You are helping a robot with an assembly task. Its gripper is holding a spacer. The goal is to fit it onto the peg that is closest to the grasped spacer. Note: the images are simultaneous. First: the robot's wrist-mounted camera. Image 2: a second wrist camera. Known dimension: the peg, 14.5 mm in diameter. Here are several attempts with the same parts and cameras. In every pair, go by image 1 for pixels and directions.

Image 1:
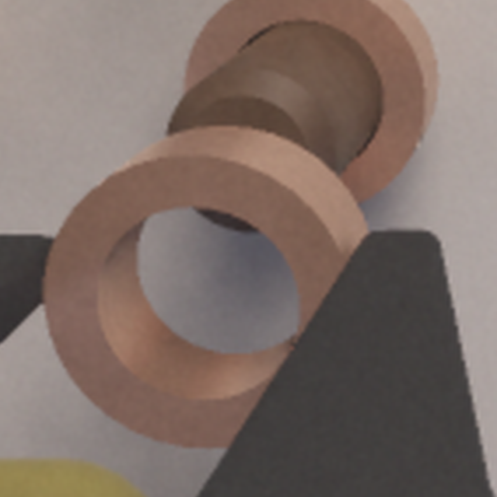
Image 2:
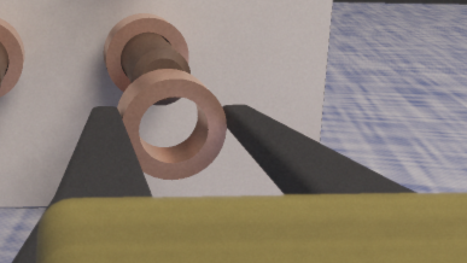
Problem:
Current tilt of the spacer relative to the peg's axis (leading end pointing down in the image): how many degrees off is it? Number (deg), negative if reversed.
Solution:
0
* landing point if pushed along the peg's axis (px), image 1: [248, 244]

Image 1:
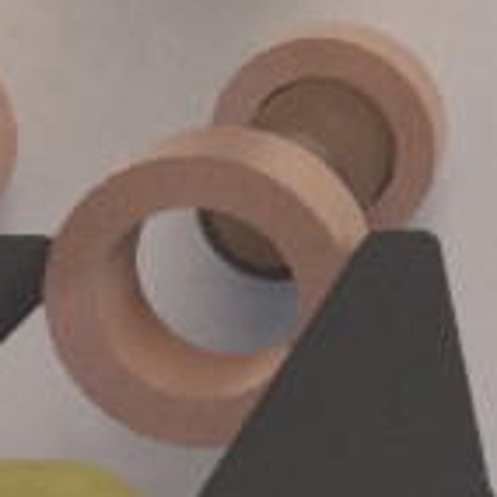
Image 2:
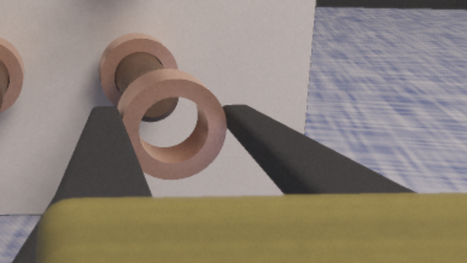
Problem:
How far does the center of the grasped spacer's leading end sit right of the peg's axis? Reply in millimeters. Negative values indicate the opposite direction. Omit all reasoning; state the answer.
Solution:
0.3
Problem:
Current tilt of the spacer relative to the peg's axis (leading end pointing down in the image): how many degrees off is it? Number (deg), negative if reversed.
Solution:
0
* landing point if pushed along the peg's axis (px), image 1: [273, 213]
